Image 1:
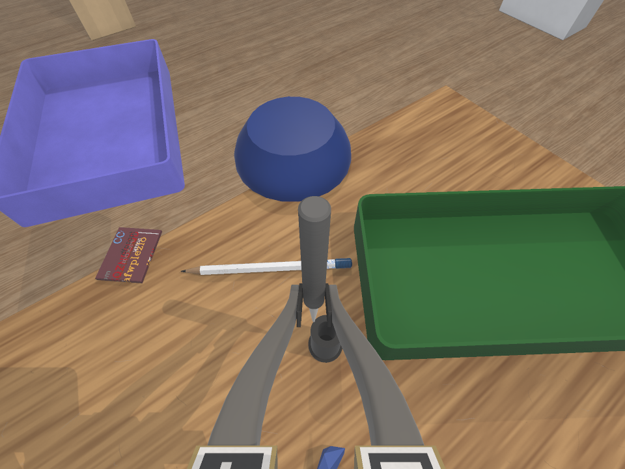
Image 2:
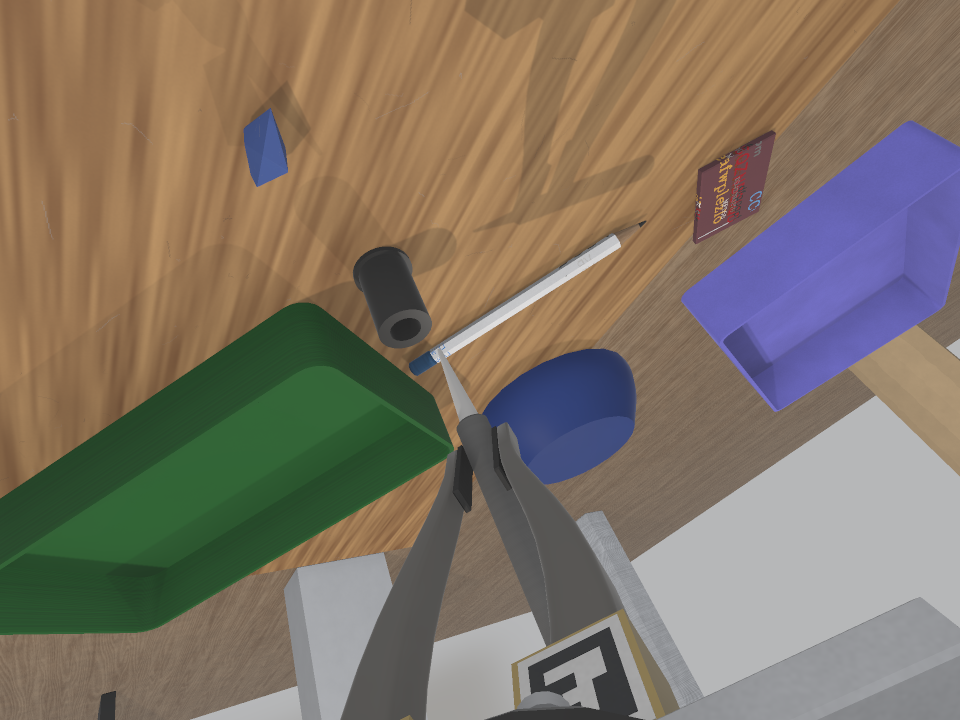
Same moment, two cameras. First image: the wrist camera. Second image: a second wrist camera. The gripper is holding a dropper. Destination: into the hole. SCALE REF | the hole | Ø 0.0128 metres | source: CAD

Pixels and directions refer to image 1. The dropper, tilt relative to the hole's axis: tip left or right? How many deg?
0°
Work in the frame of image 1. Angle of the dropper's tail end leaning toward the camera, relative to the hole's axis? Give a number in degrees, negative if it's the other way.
-2
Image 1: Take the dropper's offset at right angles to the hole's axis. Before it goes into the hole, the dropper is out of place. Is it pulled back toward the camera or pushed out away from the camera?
Pushed out
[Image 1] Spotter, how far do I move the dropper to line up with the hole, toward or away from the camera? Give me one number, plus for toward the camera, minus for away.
+1.1 mm
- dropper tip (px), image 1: (313, 321)
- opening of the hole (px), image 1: (327, 330)
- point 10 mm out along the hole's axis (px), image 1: (327, 326)
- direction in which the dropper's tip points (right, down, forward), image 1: [0.00, 0.56, 0.83]
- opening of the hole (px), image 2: (405, 329)
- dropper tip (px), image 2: (439, 349)
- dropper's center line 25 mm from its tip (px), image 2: (462, 402)
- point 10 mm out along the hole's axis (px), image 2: (413, 347)
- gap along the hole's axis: 15.9 mm
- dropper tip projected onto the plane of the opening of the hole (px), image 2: (426, 320)
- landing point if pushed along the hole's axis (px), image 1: (313, 328)
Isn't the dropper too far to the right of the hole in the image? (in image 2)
Yes
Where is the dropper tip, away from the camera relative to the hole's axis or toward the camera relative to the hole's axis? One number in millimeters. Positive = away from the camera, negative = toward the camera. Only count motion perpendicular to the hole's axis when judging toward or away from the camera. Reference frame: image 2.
-0.5
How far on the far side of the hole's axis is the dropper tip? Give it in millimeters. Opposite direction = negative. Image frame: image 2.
-0.5
